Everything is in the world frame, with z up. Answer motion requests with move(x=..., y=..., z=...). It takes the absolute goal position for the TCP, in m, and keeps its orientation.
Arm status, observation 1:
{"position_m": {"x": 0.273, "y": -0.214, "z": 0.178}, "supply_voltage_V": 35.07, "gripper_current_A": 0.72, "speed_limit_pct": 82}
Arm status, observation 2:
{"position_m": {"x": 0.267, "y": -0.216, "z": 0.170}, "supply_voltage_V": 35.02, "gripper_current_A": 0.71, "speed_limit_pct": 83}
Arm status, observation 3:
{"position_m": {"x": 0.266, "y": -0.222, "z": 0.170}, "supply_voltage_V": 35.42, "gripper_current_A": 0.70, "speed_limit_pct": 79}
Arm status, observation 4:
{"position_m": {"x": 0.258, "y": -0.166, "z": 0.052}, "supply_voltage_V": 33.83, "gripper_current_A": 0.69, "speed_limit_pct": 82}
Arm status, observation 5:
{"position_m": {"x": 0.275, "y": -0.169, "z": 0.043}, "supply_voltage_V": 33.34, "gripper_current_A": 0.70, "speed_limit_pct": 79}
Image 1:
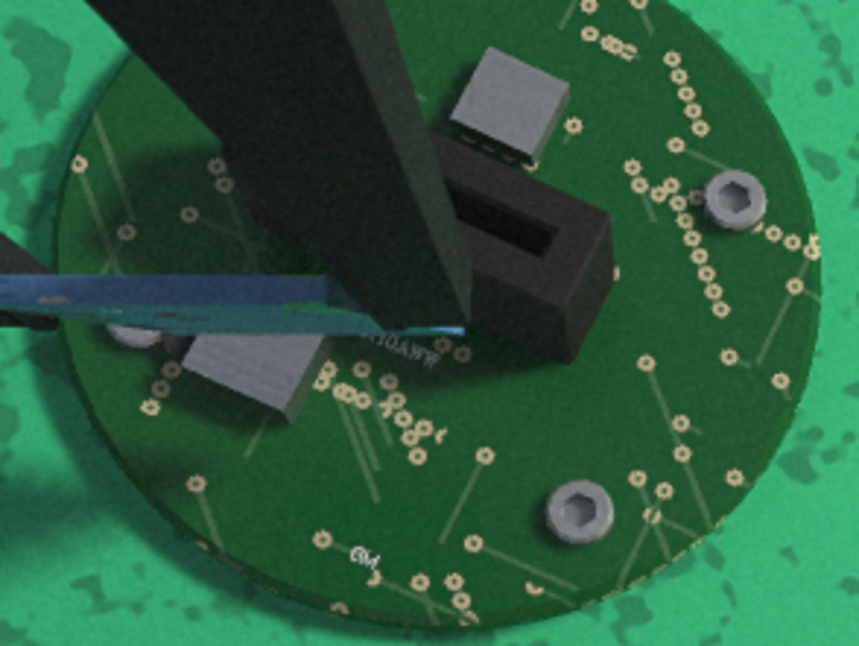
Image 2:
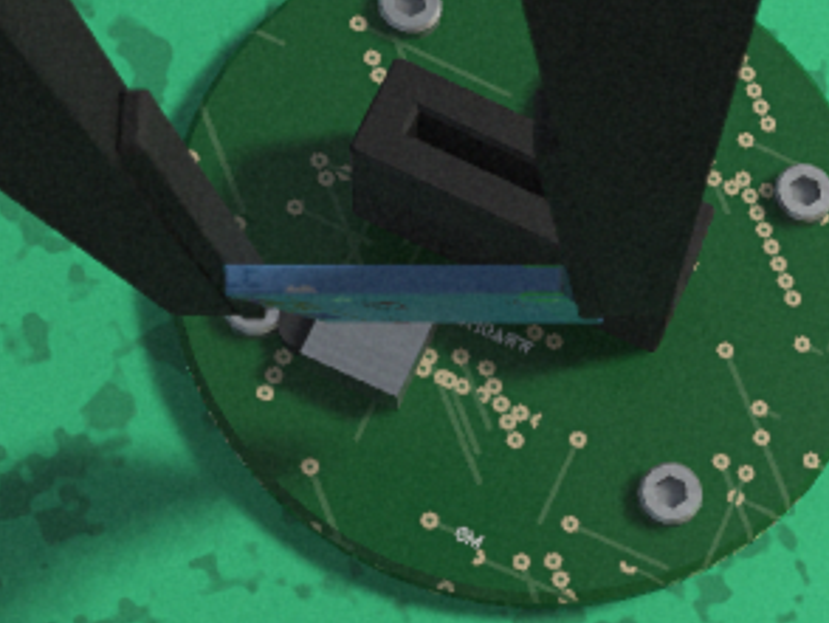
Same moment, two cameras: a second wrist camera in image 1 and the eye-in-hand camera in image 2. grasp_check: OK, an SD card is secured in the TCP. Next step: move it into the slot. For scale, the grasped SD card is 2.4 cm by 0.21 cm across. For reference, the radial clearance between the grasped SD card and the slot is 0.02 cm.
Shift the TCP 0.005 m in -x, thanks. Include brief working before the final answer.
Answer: Now at {"x": 0.275, "y": -0.169, "z": 0.043}
Move by {"x": -0.005, "y": 0.000, "z": 0.000}
x: 0.275 - 0.005 = 0.270
y: -0.169 + 0.000 = -0.169
z: 0.043 + 0.000 = 0.043
Final answer: move(x=0.270, y=-0.169, z=0.043)
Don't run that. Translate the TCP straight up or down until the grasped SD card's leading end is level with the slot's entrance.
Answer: move(x=0.275, y=-0.169, z=0.036)
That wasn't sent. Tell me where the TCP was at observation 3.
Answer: {"x": 0.266, "y": -0.222, "z": 0.170}
